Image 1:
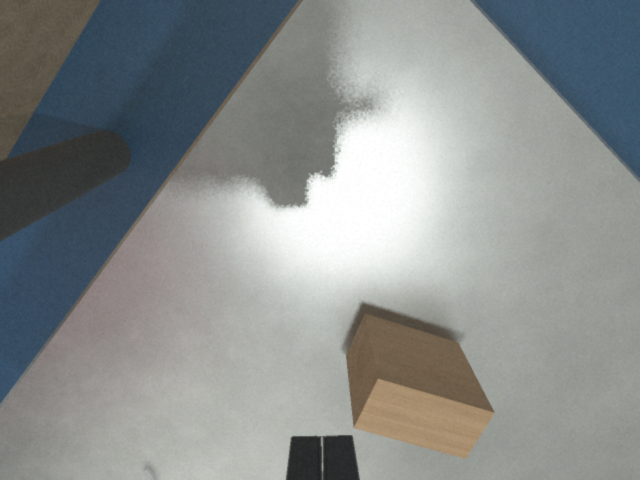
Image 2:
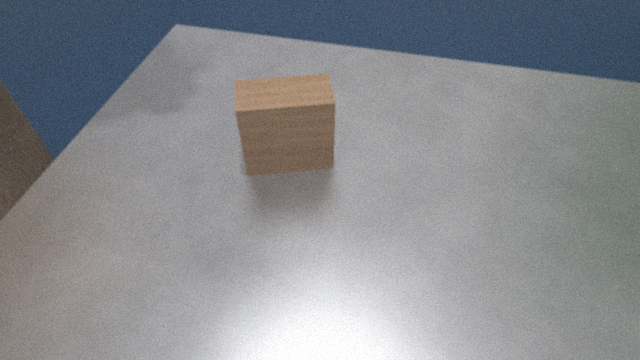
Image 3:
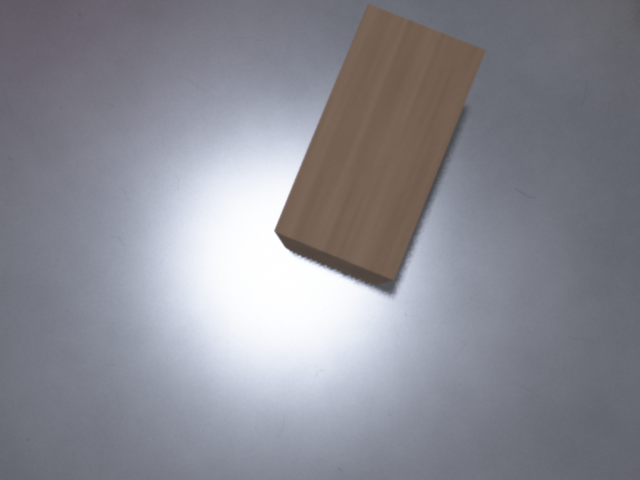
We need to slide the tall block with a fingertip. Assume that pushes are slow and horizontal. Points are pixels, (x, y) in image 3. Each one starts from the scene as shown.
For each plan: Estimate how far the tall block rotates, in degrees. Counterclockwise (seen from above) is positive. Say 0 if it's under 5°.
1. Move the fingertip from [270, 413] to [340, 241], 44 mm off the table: 0
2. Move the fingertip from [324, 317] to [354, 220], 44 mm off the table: 0
